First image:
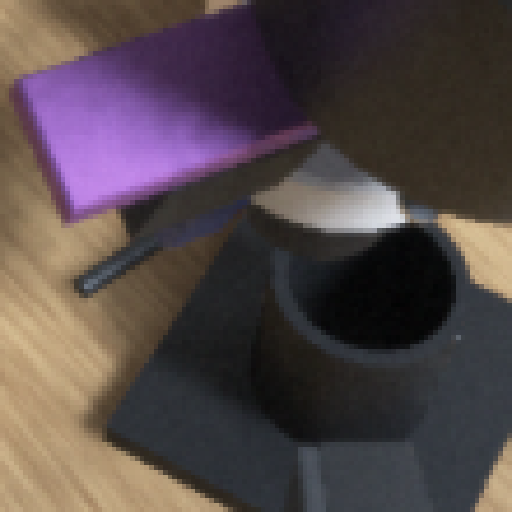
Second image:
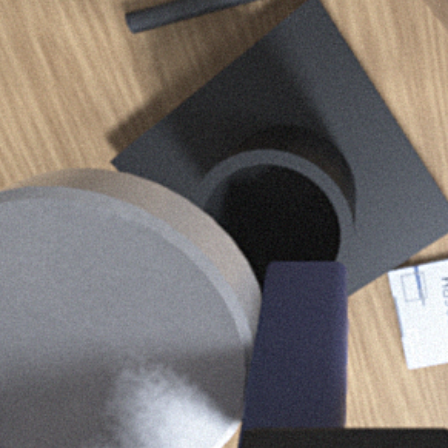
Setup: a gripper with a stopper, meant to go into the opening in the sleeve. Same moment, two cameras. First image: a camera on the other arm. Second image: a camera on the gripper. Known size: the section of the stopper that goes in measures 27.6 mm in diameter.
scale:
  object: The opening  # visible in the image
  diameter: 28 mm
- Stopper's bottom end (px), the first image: (316, 195)
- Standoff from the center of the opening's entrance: 26.4 mm
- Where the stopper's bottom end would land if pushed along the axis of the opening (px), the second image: (203, 218)
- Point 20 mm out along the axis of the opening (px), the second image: (253, 272)
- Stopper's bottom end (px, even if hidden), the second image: (161, 267)
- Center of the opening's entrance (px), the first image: (371, 278)
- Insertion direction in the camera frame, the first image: [-0.03, 0.56, 0.83]
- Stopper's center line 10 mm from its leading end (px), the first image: (326, 154)
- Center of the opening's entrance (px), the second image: (271, 234)
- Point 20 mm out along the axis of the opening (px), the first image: (394, 208)

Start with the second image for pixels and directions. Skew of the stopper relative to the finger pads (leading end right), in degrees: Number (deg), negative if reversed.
0
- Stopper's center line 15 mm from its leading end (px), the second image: (125, 308)

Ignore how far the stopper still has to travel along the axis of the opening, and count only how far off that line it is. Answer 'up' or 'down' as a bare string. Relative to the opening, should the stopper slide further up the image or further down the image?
down

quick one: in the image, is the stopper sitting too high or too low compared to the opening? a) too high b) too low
a

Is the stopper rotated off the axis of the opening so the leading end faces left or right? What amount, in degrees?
0 degrees
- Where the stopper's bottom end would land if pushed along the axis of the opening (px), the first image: (292, 289)
